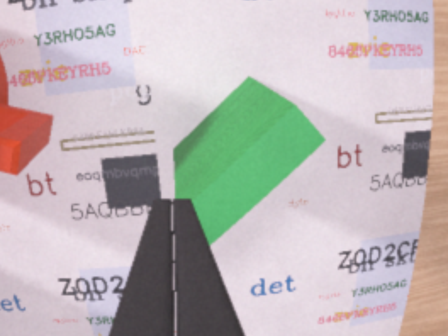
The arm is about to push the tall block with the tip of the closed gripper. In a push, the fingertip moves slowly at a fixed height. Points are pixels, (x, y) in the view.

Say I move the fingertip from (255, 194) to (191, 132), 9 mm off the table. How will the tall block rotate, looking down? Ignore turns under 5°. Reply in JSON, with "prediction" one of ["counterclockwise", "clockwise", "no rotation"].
{"prediction": "clockwise"}
